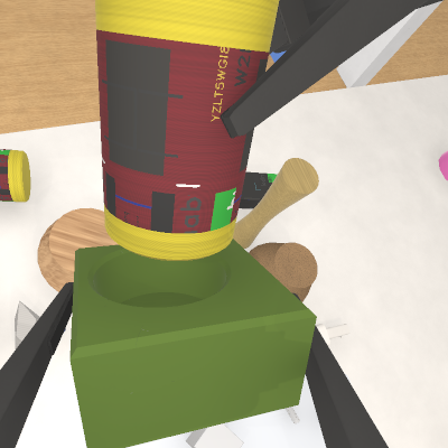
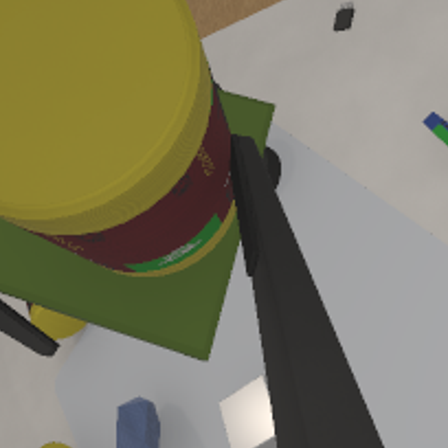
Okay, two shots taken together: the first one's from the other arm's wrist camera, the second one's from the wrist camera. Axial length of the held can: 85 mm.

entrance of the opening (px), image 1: (160, 269)
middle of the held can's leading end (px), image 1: (170, 229)
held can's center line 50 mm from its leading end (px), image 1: (179, 102)
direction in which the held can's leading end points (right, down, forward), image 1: [-0.11, 0.82, 0.56]
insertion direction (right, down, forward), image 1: [-0.01, 0.90, 0.44]
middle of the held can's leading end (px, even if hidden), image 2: (148, 182)
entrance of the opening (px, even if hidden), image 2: (141, 174)
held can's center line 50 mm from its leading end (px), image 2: (101, 128)
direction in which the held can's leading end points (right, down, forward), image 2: [0.22, 0.36, 0.91]
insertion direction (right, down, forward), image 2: [0.05, 0.37, 0.93]
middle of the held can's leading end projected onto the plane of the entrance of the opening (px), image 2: (150, 195)
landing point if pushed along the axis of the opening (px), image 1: (170, 263)
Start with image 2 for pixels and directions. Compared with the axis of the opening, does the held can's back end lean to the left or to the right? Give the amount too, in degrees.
left, 10°
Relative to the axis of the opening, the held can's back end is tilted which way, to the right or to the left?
left
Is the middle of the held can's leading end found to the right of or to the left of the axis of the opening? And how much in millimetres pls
right, 3.1 mm
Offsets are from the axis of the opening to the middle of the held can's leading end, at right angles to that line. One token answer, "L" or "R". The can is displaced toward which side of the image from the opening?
R
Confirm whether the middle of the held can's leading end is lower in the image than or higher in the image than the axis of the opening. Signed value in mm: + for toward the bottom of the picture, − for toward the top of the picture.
+7.0
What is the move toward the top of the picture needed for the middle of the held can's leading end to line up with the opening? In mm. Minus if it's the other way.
+7.0
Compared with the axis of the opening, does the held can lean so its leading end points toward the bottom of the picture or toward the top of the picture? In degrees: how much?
0°
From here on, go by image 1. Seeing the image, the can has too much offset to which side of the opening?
The right
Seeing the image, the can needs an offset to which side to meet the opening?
The left
